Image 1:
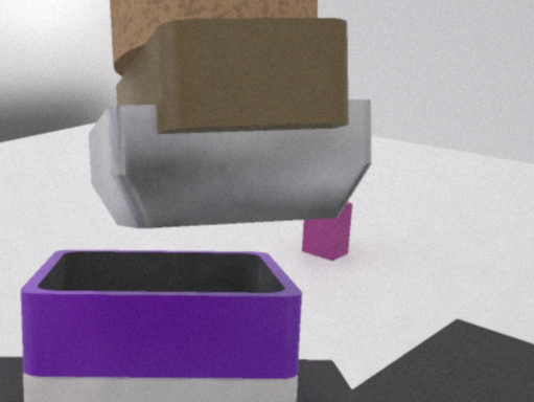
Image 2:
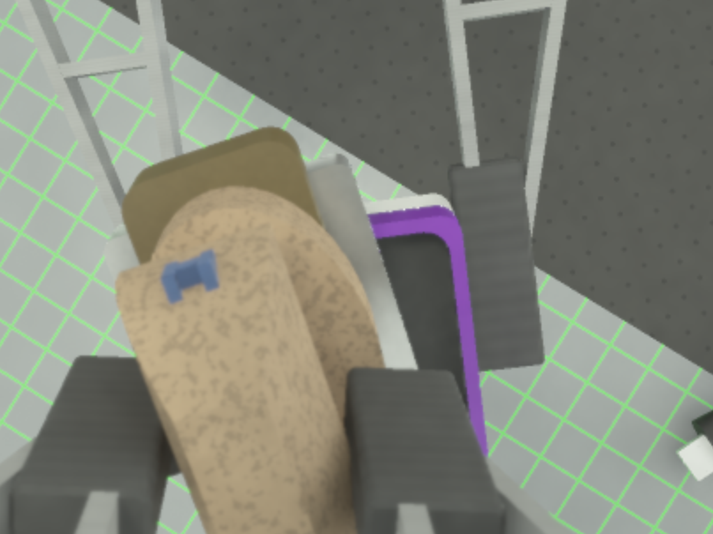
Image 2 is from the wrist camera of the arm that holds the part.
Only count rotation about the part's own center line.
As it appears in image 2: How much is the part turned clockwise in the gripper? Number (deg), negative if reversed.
-21
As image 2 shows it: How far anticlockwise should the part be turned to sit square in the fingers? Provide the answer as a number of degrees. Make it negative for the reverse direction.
-21
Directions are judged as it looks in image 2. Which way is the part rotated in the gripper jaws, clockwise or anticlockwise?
anticlockwise
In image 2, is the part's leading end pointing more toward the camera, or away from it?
away
